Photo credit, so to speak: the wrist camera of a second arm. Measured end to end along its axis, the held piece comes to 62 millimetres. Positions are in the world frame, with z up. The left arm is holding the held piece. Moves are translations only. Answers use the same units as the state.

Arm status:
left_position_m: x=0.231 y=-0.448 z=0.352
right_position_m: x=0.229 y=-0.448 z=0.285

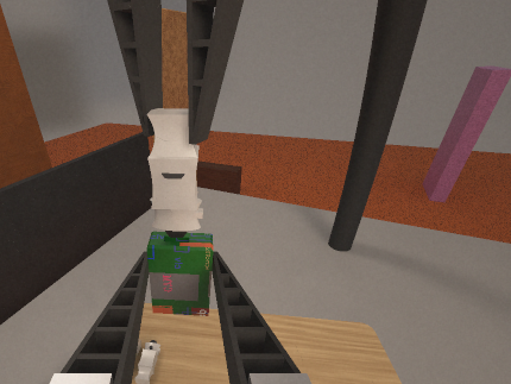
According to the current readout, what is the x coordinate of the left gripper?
0.231
